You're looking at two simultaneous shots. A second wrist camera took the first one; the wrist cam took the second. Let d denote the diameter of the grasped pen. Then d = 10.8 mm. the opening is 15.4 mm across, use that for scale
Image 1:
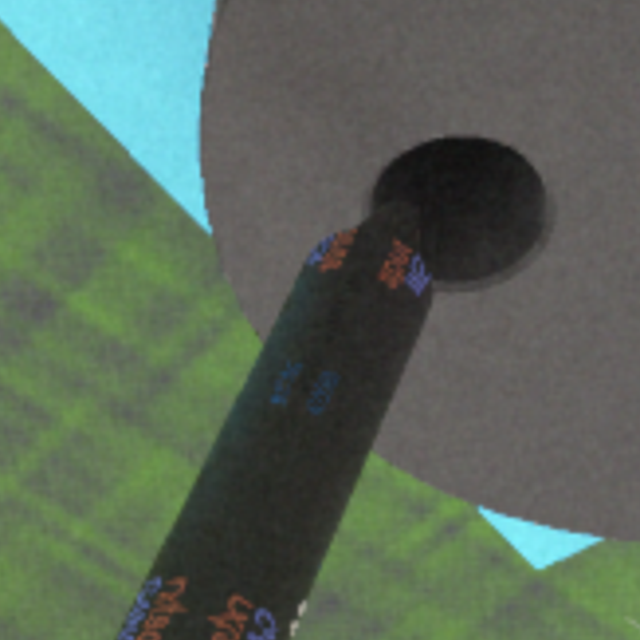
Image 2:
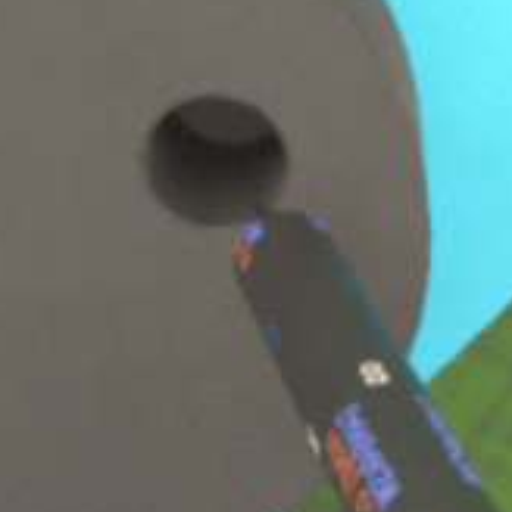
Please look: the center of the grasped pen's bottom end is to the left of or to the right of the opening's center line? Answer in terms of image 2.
right
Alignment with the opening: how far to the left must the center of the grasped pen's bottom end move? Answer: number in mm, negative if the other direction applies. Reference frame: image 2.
5
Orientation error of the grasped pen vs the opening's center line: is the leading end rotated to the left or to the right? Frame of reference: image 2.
left
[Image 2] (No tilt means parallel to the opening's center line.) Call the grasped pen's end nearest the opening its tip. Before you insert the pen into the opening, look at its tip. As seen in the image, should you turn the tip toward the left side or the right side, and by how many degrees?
The right side, 13 degrees
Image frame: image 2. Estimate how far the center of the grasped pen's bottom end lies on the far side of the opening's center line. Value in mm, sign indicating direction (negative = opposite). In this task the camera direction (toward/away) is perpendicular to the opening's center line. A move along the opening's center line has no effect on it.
3
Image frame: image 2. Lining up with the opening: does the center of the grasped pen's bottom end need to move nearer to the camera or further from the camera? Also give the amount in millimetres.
3 mm nearer
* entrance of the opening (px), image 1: (457, 215)
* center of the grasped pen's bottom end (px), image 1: (409, 195)
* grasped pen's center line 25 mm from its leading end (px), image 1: (330, 365)
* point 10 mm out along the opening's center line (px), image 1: (457, 283)
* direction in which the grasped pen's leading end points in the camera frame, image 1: [0.38, -0.63, 0.67]
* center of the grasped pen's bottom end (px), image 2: (259, 211)
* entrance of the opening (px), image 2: (215, 165)
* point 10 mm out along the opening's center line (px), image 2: (208, 198)
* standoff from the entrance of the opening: 4 mm
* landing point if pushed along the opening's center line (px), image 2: (261, 198)
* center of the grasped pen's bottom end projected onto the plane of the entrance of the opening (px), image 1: (410, 170)
